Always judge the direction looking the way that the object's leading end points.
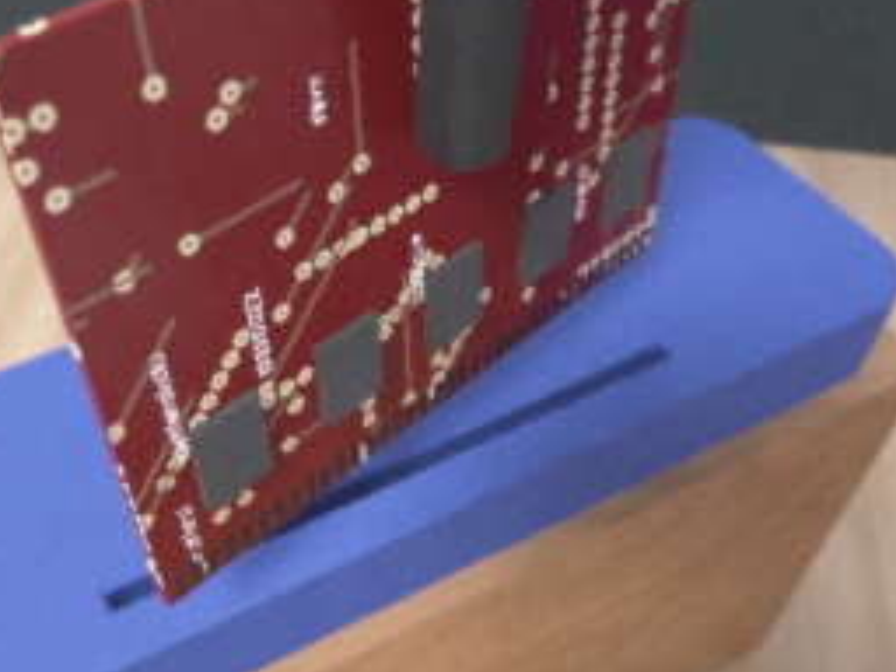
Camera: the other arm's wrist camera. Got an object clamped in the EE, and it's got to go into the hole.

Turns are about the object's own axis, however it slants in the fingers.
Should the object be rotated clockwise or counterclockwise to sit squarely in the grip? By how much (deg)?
Clockwise, 15°
